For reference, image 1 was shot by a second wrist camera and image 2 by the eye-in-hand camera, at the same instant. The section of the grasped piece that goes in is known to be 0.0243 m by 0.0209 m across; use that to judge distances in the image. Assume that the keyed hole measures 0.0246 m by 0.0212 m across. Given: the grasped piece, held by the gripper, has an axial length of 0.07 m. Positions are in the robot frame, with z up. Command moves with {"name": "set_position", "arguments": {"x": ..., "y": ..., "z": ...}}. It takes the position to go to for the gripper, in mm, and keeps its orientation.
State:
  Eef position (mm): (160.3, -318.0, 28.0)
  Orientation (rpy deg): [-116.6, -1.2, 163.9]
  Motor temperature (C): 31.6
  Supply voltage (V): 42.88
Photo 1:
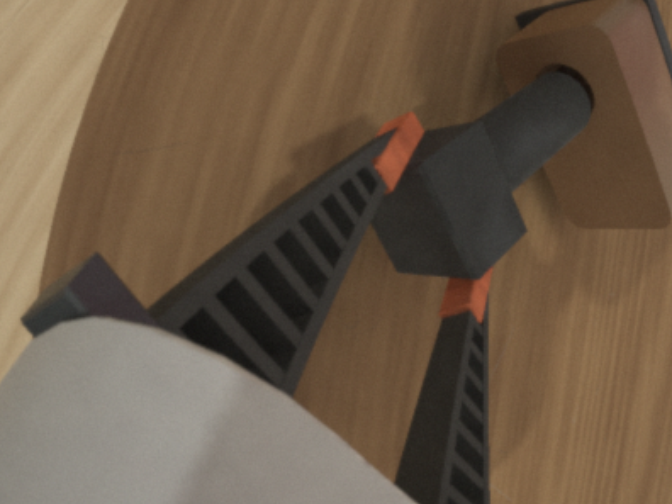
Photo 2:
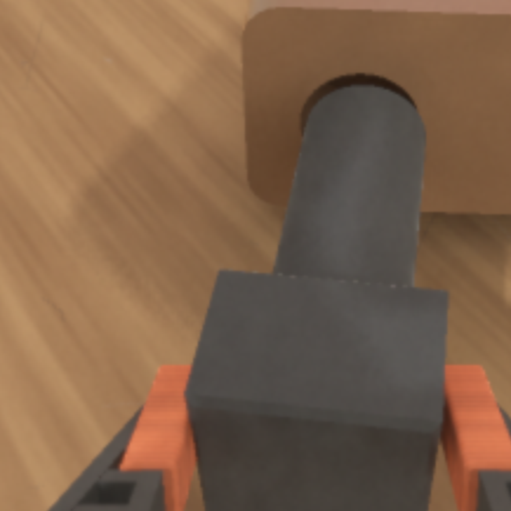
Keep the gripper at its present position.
{"name": "set_position", "arguments": {"x": 160.3, "y": -318.0, "z": 28.0}}
